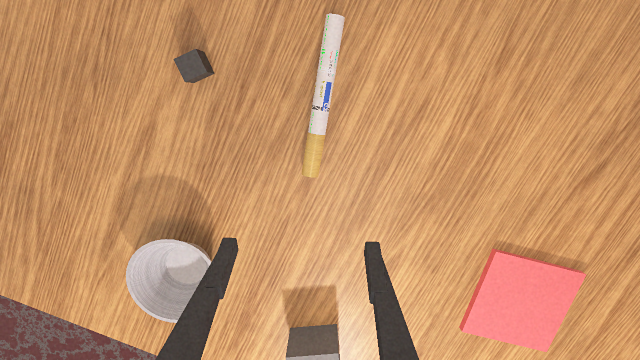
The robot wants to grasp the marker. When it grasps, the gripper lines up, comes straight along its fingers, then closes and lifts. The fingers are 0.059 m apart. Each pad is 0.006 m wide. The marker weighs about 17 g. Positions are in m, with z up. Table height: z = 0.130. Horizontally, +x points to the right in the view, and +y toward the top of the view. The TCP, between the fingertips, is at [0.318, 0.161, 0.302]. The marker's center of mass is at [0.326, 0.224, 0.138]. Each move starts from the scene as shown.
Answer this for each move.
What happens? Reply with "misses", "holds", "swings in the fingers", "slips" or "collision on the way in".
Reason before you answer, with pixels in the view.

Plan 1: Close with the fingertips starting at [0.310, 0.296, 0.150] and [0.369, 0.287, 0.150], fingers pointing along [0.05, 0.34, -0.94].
Open fingertips: [303, 10] and [374, 22]
Their height above the table: 0.020 m
Way in: clear.
Between the pads: nothing. They close 0.003 m short of it.
Answer: misses

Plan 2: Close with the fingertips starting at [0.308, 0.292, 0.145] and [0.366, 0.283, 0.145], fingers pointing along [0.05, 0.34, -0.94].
Open fingertips: [300, 17] and [370, 28]
Their height above the table: 0.015 m
Way in: clear.
The fingers overlap it by 0.002 m from their tips.
They meet a corner or a slope.
That's too steep for friction to hold.
Answer: slips

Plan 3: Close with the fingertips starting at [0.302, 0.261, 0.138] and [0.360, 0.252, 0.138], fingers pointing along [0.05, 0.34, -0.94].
Open fingertips: [294, 57] and [361, 68]
Their height above the table: 0.008 m
Way in: clear.
The fingers overlap it by 0.010 m from their tips.
Width at the pads: 0.015 m
Once gripped, the pads press on it head-on.
Weight: about 17 g
Center of mass: [321, 100]
The pads can hold that.
Answer: holds

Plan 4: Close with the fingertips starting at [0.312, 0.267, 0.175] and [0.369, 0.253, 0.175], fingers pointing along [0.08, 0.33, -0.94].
Open fingertips: [303, 43] and [378, 62]
Their height above the table: 0.045 m
Way in: clear.
Between the pads: nothing. They close 0.030 m short of it.
Answer: misses

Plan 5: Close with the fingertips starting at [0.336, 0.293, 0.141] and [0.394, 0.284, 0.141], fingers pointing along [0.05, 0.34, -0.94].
Open fingertips: [334, 16] and [403, 28]
Their height above the table: 0.011 m
Way in: a finger hits the marker at [332, 22].
Answer: collision on the way in

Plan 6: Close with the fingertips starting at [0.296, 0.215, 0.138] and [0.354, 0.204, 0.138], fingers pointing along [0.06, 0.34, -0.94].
Open fingertips: [288, 111] and [352, 123]
Their height above the table: 0.008 m
Way in: clear.
The fingers overlap it by 0.010 m from their tips.
Width at the pads: 0.015 m
Once gripped, the pads press on it head-on.
Weight: about 17 g
Center of mass: [321, 100]
The pads can hold that.
Answer: holds
